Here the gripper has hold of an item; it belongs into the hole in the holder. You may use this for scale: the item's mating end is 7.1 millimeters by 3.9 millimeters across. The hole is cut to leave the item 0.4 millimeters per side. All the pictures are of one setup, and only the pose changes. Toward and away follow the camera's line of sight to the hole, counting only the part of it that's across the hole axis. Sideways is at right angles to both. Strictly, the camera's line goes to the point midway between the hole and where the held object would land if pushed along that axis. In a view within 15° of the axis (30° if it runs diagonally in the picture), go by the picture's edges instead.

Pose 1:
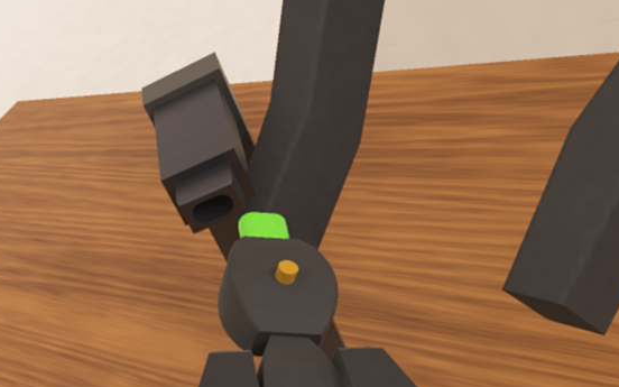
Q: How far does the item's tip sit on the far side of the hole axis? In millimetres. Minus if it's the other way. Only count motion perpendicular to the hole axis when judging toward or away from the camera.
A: -10

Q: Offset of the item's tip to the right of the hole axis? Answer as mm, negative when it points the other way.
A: +7

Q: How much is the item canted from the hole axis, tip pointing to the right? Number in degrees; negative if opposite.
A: +3

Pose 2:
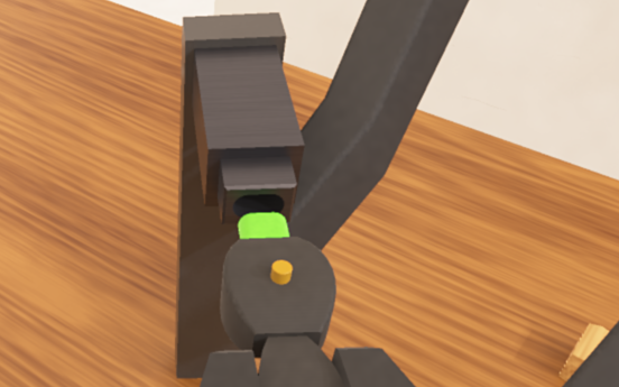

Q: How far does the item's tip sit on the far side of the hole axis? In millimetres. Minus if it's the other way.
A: 0

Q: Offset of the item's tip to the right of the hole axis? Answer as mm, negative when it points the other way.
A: 0

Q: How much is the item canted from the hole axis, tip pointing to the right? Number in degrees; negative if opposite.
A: 0

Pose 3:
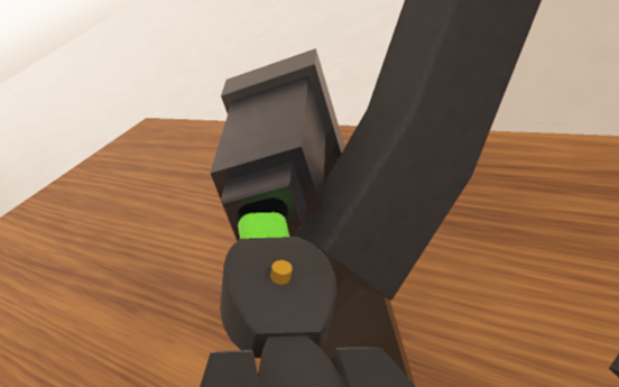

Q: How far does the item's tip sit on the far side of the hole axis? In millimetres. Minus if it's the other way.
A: 0

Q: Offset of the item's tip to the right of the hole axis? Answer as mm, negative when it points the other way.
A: 0

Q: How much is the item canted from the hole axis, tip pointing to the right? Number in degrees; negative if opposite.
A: -13

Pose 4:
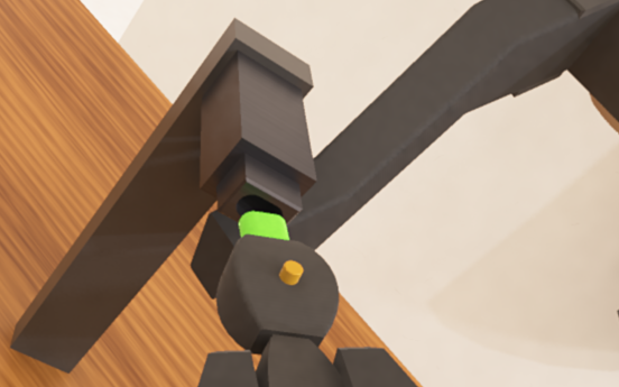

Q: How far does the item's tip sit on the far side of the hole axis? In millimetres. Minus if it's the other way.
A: -2

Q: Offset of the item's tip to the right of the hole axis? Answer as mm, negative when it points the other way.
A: 0

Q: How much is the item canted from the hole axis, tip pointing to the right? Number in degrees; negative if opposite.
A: -5

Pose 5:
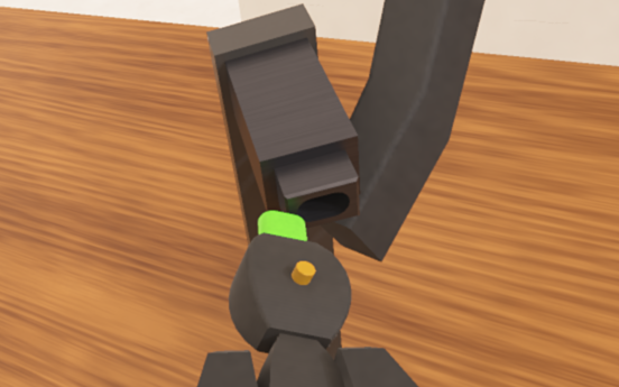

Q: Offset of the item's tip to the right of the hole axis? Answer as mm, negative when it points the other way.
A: -6

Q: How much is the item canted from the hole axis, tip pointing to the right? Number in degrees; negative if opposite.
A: +9

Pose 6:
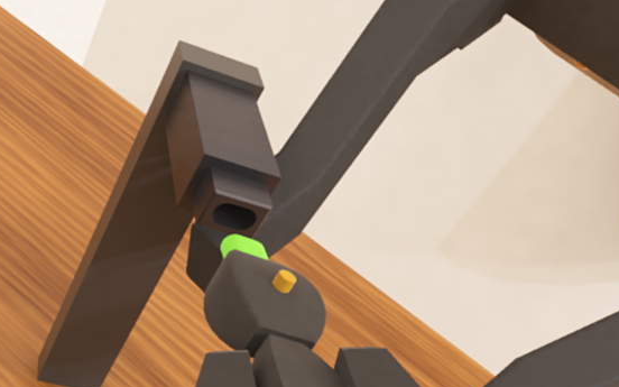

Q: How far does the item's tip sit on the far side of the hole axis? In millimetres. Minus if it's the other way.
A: -4

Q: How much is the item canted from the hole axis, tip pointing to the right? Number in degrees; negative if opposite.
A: -4

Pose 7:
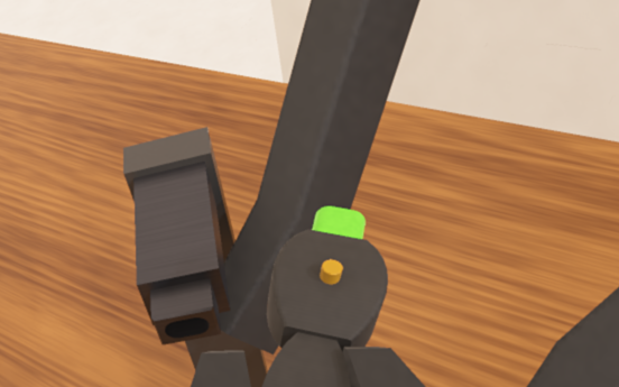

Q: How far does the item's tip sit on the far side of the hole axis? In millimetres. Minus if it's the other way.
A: -21

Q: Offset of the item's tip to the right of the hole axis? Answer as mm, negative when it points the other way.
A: +27

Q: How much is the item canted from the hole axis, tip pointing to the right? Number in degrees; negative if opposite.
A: +19

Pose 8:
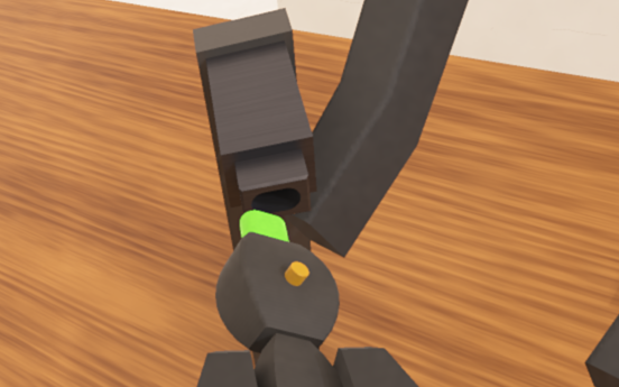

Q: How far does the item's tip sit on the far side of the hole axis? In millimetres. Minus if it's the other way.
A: -4

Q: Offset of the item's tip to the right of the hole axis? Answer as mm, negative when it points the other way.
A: -3

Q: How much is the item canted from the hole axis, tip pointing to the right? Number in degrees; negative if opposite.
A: 0
